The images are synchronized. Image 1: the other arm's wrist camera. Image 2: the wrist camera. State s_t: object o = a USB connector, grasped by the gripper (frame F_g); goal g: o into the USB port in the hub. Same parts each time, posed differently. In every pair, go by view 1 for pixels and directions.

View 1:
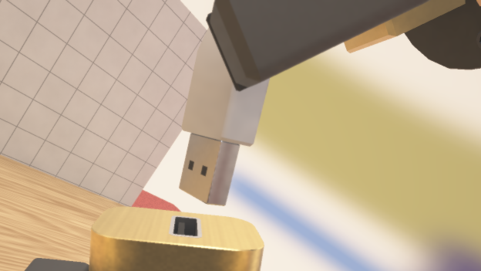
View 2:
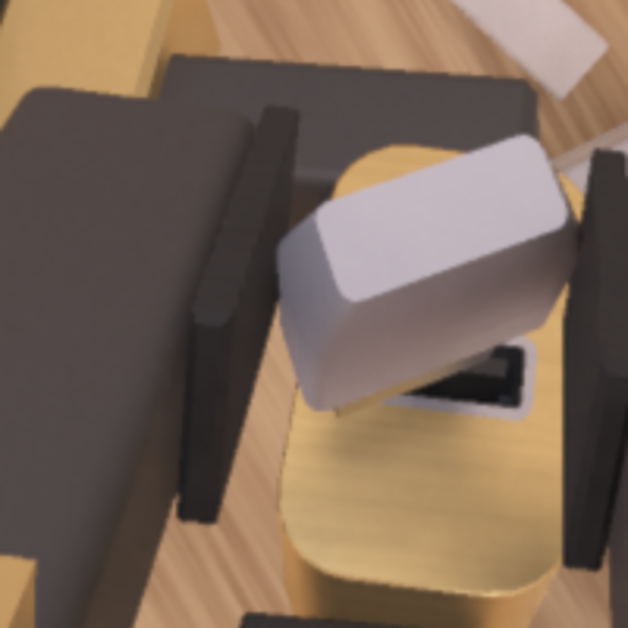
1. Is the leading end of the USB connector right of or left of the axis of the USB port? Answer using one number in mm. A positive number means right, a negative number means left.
2.4

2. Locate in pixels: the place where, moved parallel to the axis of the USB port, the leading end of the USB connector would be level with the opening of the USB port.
[196, 231]

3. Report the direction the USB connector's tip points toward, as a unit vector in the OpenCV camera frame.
[-0.21, 0.96, 0.18]

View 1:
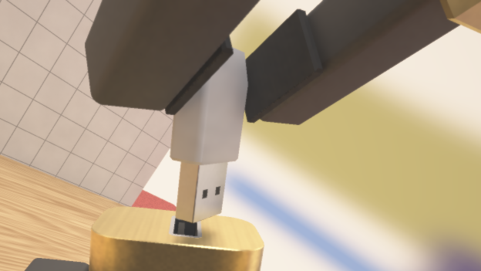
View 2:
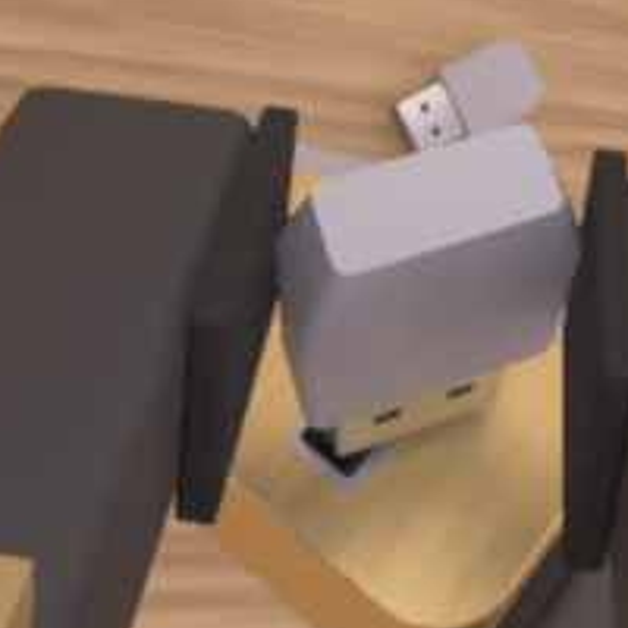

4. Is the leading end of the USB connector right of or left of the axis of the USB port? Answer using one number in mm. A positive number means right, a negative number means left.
2.6

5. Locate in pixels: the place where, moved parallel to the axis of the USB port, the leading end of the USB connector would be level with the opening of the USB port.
[198, 226]

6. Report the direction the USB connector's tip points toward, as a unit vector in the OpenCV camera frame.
[-0.10, 0.97, 0.22]
